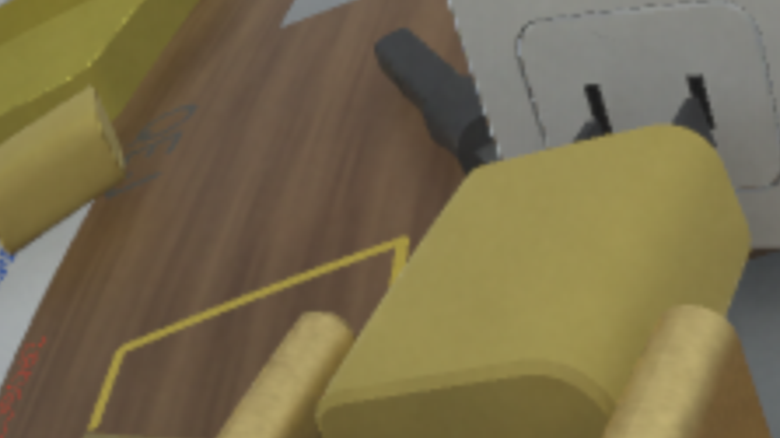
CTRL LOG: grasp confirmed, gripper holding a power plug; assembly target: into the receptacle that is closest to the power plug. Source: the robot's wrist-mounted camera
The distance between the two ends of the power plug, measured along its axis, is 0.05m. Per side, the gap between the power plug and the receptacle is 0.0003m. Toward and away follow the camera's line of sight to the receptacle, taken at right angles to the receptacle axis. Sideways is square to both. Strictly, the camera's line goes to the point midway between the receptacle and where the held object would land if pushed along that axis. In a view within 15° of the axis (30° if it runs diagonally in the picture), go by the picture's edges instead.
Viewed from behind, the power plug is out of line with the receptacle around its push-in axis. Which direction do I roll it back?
Clockwise

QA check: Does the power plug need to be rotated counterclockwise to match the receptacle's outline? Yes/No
No

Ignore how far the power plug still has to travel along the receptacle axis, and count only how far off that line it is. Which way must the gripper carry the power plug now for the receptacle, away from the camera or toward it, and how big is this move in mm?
Toward the camera, 1.9 mm.

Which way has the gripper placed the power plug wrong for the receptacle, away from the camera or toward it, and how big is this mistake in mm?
Away from the camera, 1.9 mm.

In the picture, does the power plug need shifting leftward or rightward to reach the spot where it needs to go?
It needs shifting leftward.

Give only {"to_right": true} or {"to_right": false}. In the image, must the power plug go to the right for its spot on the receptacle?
{"to_right": false}
